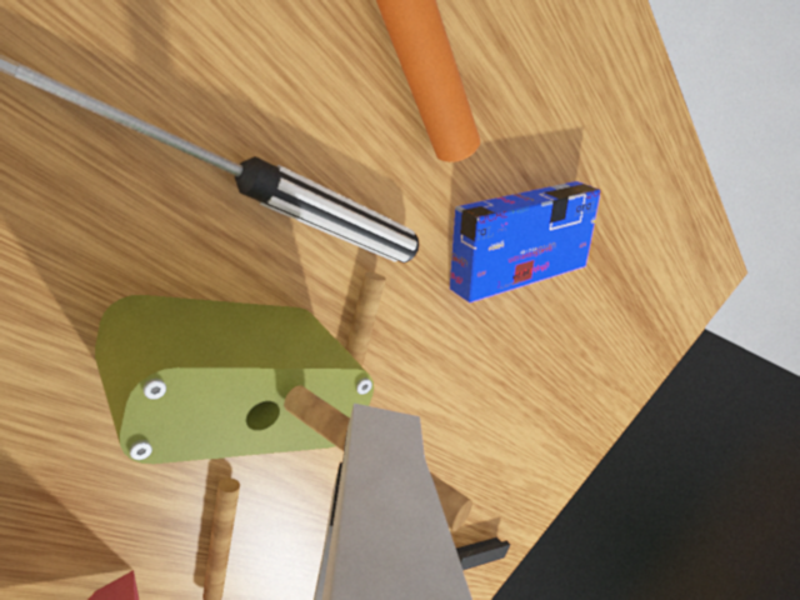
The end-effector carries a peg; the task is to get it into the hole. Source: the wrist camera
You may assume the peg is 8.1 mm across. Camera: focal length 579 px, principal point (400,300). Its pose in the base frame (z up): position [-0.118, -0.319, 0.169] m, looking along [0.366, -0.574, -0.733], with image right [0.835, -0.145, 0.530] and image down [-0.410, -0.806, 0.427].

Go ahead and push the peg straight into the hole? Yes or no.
No. Tilt the peg's rear end 16° left and 10° closer to the camera, pivoting on its tip. Move the peg 10 mm left. Then guide it straight in.
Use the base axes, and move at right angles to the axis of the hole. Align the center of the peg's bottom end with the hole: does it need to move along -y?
yes
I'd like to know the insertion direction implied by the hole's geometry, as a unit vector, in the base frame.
[0.00, 0.00, -1.00]
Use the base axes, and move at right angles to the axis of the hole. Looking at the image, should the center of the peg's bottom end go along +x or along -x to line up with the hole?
-x
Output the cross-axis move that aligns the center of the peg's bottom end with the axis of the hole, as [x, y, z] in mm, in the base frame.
[-9.8, -1.5, 0.0]
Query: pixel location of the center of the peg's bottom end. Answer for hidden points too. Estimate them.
(295,398)
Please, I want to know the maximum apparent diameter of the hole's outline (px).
37 px
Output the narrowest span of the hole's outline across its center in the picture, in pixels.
26 px
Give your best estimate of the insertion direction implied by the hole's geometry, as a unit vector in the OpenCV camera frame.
[-0.53, -0.43, 0.73]
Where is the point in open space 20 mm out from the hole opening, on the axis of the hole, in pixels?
(290,460)
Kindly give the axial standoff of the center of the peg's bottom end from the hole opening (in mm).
1 mm
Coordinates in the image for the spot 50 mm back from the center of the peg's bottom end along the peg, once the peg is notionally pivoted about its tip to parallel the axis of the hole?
(384,522)
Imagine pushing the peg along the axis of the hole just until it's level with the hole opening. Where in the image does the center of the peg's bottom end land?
(293,395)
